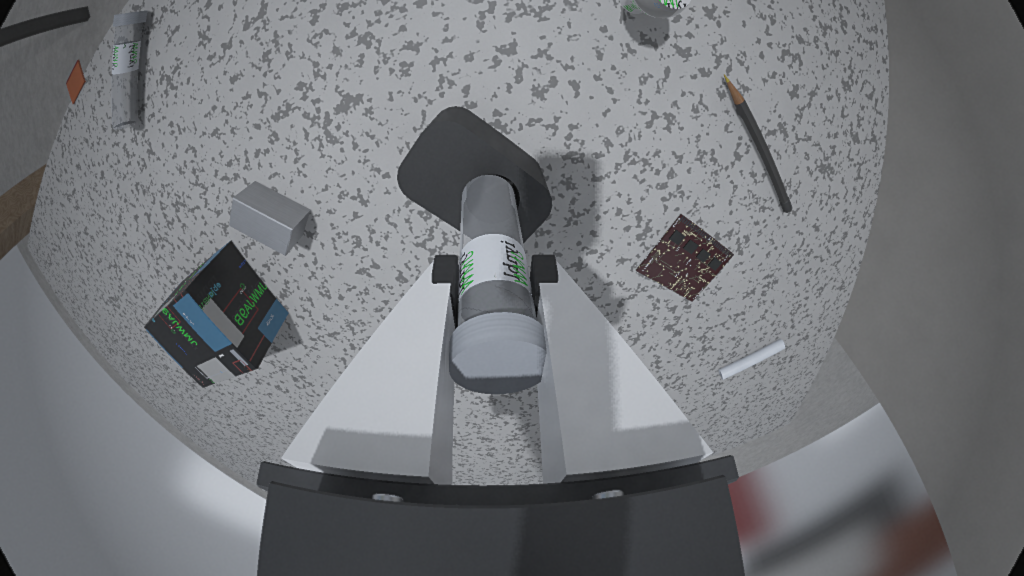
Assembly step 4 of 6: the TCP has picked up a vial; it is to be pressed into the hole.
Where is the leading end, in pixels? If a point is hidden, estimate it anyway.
[488, 196]

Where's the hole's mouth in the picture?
[492, 199]

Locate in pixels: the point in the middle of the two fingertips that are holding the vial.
[494, 277]

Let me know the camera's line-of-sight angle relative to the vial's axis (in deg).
31.0

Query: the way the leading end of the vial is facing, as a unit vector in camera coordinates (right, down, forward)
[-0.09, -0.71, 0.70]

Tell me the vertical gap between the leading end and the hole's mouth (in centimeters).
1.10

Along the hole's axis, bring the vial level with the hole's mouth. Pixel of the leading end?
[488, 186]

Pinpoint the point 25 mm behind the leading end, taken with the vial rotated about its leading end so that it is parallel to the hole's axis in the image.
[486, 225]

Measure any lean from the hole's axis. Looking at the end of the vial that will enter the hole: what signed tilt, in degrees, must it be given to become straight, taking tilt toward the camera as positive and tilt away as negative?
-8.1°

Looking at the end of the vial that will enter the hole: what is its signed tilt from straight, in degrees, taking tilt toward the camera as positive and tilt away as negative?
8.1°

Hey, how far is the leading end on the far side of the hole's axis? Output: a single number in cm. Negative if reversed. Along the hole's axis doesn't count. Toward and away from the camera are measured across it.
-0.59

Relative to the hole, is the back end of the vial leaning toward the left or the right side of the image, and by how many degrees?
Toward the right side, 3.2 degrees

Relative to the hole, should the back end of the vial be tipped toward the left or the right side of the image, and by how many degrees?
Toward the left side, 3.2 degrees
